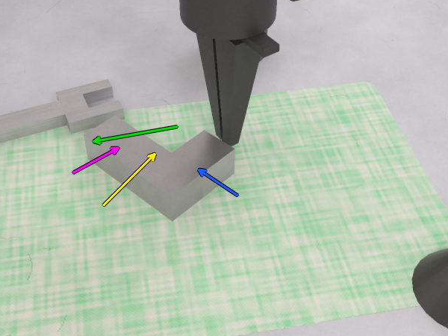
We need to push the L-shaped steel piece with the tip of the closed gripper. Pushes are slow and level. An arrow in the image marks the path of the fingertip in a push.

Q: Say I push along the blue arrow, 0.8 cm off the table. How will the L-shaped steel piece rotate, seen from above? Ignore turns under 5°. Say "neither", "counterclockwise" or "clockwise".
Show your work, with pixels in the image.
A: The push goes from (237, 195) to (199, 169).
In the image, it goes mostly left.
The center of mass is at (158, 165).
The push's line passes above the center of mass.
Pushing left, above the center of mass, turns it counterclockwise.
Answer: counterclockwise
